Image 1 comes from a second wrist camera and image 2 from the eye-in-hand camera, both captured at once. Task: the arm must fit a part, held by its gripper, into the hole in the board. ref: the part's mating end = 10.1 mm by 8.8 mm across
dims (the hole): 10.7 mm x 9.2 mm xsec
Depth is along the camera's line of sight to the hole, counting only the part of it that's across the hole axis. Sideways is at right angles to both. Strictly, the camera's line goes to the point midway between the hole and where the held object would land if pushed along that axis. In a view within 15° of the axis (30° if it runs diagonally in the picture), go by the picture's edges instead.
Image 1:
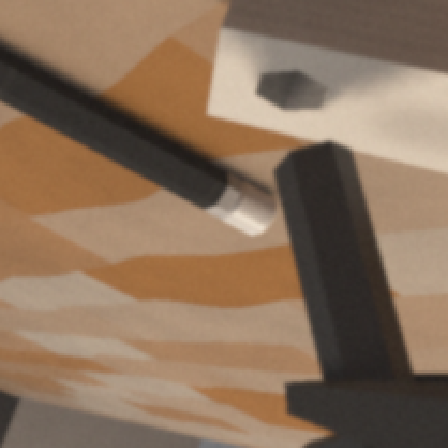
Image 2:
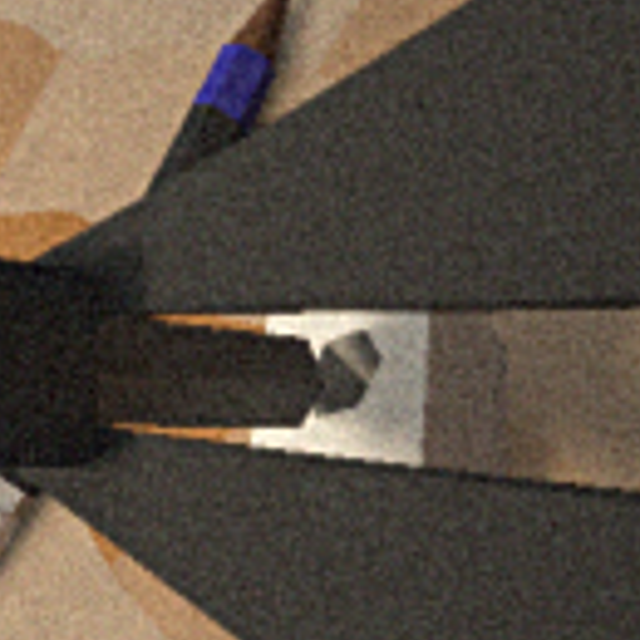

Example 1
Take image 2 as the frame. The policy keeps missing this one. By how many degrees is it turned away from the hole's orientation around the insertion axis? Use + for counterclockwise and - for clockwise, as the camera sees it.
-16.3°
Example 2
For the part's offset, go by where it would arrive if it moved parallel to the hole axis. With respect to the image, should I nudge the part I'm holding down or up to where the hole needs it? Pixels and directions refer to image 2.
up
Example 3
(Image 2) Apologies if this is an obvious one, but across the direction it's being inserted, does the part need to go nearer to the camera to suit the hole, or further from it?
further
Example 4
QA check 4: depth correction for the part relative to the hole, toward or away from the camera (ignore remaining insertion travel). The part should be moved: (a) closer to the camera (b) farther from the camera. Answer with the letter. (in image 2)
b
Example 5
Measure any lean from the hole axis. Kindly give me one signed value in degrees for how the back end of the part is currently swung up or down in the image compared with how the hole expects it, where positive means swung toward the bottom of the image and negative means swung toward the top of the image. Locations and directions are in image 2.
+17.6°
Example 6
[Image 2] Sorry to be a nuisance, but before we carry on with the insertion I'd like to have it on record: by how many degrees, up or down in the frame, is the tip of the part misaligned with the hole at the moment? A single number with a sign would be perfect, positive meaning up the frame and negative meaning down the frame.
+17.6°
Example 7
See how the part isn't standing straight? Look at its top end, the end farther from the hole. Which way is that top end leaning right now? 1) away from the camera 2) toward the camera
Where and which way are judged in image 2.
2
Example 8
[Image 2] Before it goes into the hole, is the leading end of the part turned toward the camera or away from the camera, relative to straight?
away
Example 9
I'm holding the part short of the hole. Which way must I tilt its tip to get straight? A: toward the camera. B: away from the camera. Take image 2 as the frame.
A
